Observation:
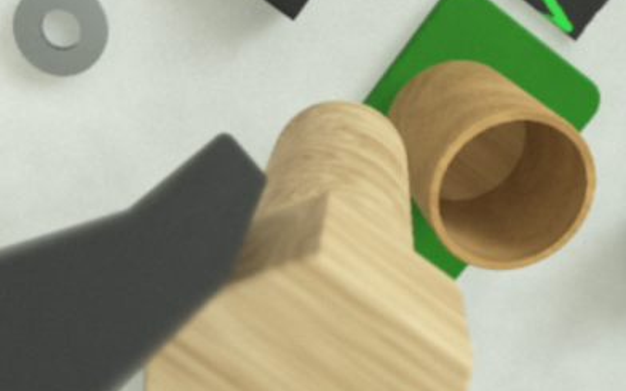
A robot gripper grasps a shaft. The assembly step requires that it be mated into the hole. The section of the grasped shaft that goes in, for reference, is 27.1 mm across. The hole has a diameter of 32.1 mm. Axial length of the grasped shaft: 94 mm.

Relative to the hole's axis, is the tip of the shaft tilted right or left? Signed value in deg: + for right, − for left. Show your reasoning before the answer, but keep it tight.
Tip at (339, 163)
50 mm back along its center line: (323, 260)
If it were straight, that would be at (387, 266)
The difference has a component of 62.7 px left
At about 6.53 px/mm, that's 62.7 / 6.53 = 9.6 mm
Its rear end leans asin(9.6 / 50) = 11° that way, so its tip points right
Final answer: +11
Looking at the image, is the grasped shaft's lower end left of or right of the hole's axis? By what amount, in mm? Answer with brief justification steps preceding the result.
Tip at (339, 163), hole at (512, 193)
Gap along the axis ≈ 2.4 mm
Pushed straight in, it lands at (337, 160)
Its miss has a component of 178.4 px left
Scale that way ≈ 4.74 px/mm
Offset = 178.4 / 4.74 = 37.6 mm
Final answer: left, 37.6 mm
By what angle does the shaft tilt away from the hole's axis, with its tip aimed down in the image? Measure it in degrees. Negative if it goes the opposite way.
+1
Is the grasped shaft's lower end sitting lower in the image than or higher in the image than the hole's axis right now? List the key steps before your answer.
Tip at (339, 163), hole at (512, 193)
Gap along the axis ≈ 2.4 mm
Pushed straight in, it lands at (337, 160)
Its miss has a component of 38.1 px up in the image
Scale that way ≈ 4.58 px/mm
Offset = 38.1 / 4.58 = 8.3 mm
Final answer: higher
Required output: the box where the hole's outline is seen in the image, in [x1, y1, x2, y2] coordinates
[438, 119, 586, 262]
